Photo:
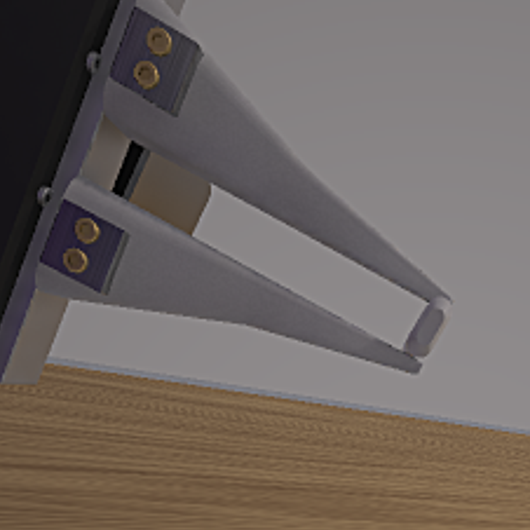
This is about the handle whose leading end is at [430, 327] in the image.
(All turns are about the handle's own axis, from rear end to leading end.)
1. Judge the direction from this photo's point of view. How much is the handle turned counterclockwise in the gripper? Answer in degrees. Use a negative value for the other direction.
-4
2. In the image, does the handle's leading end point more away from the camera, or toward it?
toward
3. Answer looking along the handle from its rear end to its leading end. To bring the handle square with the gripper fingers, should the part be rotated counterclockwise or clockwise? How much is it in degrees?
clockwise, 4°
